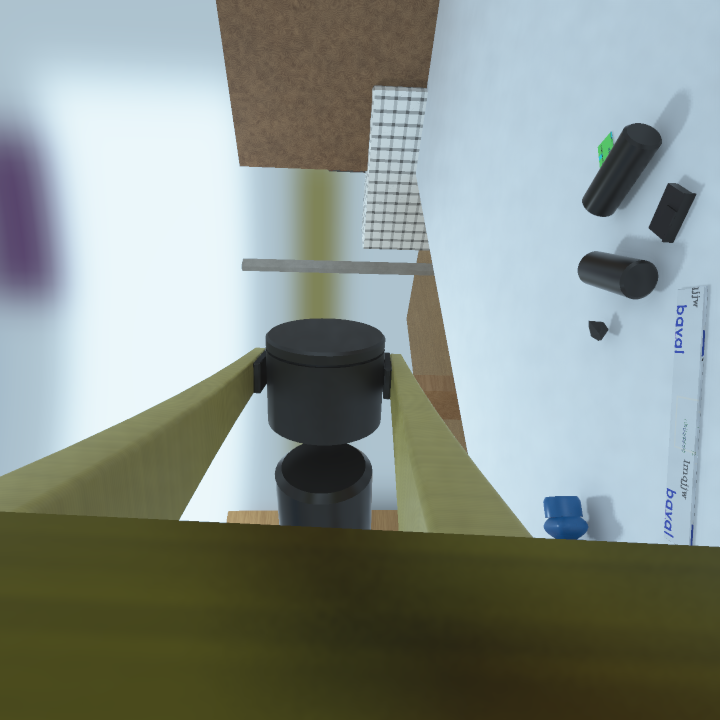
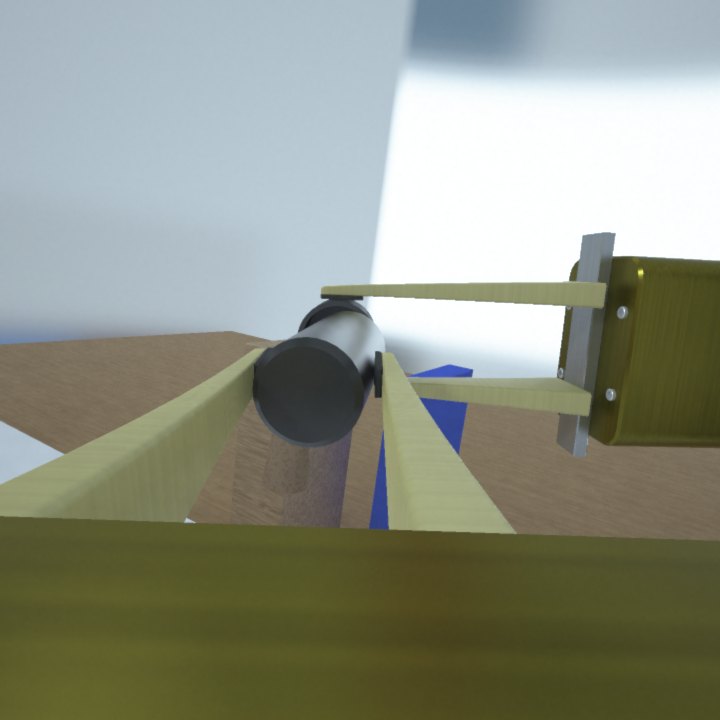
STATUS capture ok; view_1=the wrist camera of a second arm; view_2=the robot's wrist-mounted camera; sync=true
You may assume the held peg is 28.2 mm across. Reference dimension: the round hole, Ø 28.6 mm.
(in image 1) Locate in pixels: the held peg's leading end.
(323, 464)
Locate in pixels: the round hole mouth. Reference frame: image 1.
(324, 416)
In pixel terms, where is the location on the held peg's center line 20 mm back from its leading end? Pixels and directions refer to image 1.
(325, 516)
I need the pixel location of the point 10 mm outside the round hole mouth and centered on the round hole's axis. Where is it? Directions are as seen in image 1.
(324, 447)
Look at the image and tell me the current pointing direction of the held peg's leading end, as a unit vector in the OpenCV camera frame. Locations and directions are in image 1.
[0.01, -0.89, -0.45]
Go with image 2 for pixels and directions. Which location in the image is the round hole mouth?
(336, 341)
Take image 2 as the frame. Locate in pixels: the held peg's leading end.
(348, 347)
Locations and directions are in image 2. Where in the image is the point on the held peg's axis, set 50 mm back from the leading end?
(321, 378)
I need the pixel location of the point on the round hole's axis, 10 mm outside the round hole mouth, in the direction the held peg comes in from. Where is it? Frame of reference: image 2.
(335, 345)
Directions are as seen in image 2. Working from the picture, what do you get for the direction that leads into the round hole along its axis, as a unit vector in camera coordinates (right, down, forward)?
[0.01, -0.18, 0.98]
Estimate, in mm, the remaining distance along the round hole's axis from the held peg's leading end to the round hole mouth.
12.7 mm
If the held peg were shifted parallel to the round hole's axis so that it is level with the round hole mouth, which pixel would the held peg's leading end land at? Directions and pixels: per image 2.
(349, 342)
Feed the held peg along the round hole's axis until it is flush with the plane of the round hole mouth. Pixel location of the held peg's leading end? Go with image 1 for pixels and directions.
(324, 425)
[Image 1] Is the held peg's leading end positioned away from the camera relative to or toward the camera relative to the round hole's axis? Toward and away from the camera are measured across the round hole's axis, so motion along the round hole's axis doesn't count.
toward
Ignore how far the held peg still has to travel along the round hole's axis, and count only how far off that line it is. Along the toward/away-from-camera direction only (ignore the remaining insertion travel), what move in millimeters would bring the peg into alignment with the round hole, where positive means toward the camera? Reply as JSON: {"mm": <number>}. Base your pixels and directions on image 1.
{"mm": -5.2}
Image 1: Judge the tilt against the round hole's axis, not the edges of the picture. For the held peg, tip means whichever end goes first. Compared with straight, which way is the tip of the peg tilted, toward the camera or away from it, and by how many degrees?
Toward the camera, 6°
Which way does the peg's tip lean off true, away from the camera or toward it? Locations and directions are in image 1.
Toward
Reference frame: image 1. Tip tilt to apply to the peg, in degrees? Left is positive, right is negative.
-2°
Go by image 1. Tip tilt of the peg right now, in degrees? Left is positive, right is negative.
+2°
